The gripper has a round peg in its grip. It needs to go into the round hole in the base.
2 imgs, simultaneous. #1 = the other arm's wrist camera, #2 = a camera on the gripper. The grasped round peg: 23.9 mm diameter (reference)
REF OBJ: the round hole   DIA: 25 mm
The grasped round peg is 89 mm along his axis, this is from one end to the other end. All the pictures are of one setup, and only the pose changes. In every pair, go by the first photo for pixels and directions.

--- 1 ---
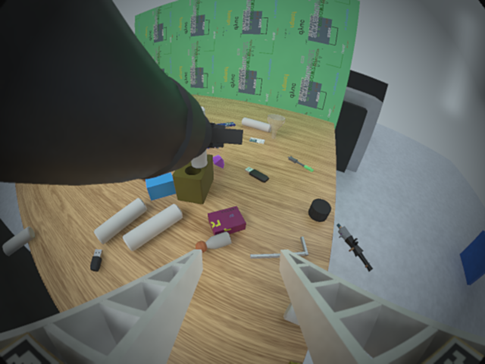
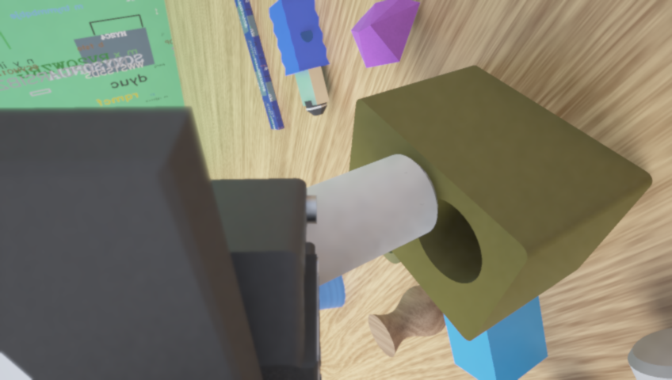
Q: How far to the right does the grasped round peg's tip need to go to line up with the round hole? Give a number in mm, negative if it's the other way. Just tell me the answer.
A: -10
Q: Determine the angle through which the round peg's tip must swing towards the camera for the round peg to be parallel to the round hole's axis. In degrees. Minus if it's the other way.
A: 0.0
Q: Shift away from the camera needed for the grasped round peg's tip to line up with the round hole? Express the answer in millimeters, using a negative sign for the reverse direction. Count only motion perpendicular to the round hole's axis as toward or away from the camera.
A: -12
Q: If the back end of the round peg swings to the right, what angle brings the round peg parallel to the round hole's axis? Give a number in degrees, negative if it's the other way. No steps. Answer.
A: 0.0
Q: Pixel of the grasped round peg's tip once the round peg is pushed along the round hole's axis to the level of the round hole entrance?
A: x=199, y=164
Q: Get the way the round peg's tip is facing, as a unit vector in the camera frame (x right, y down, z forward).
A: [-0.06, 0.77, 0.64]

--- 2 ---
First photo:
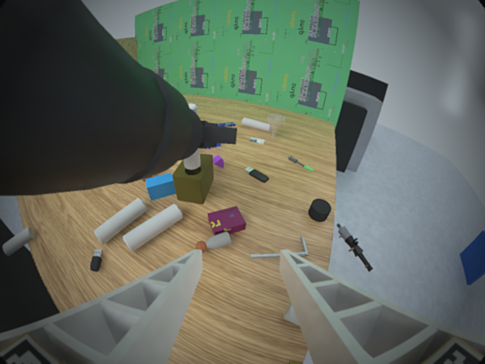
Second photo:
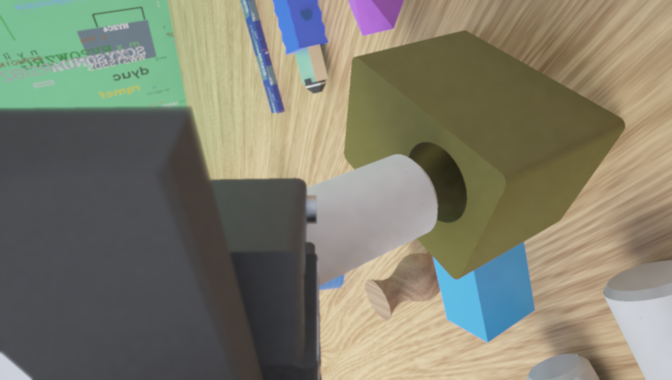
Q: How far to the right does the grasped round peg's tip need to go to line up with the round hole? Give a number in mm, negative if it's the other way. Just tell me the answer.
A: 0
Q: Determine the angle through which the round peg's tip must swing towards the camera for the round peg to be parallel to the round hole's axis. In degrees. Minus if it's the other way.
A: 0.0
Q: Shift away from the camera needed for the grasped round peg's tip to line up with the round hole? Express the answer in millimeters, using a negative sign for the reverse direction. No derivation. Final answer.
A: 0
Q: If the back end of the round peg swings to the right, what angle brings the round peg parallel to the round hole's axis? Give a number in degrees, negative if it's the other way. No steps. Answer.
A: 0.0
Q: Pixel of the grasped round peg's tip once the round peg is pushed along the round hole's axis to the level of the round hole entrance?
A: x=193, y=170
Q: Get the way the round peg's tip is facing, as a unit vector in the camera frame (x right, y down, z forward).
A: [-0.06, 0.77, 0.64]

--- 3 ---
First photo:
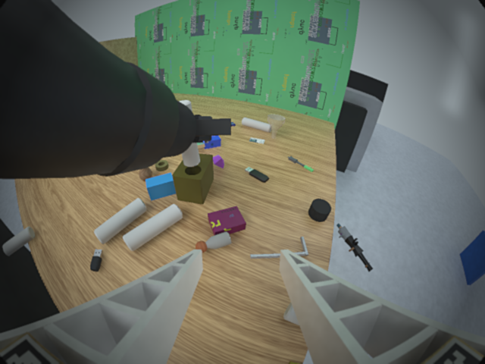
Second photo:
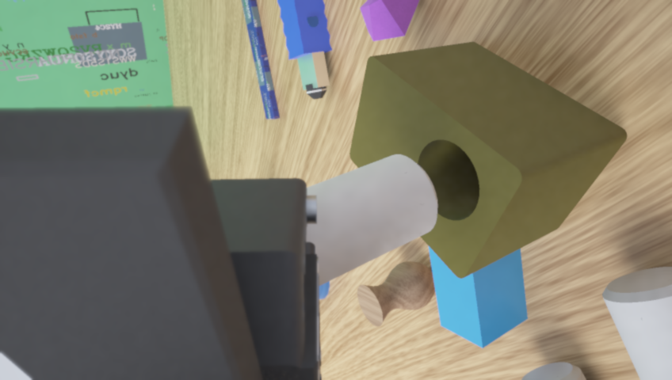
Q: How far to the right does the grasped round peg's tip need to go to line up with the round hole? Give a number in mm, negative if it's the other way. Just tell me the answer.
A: 0
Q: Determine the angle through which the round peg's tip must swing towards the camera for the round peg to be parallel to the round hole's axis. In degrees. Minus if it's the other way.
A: -1.8
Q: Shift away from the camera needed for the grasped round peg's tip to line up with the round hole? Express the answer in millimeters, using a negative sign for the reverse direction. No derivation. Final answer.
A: 0
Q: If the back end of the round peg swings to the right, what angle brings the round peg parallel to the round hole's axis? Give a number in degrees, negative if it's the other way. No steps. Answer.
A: 4.8
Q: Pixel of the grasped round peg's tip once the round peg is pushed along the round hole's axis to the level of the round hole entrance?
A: x=193, y=170
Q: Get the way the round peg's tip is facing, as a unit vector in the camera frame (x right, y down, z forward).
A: [0.03, 0.78, 0.63]
